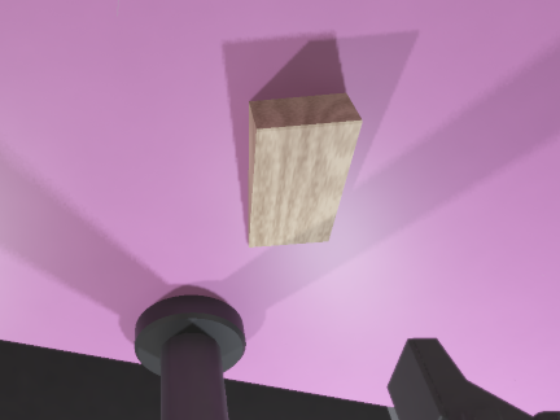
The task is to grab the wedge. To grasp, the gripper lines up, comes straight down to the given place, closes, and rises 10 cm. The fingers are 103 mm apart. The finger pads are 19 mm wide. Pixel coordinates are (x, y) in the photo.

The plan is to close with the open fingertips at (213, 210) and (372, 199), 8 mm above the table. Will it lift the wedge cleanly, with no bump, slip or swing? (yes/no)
yes
